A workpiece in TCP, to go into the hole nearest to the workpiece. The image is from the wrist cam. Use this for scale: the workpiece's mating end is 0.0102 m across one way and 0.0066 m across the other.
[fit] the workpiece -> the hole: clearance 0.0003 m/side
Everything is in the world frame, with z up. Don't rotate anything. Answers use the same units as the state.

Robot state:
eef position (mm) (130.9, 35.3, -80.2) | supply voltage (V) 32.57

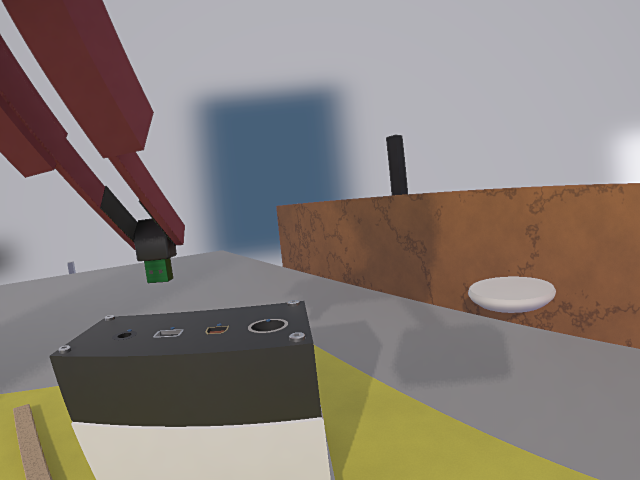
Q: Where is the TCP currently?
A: (130.9, 35.3, -80.2)
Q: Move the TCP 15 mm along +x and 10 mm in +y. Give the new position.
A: (145.9, 45.3, -80.2)
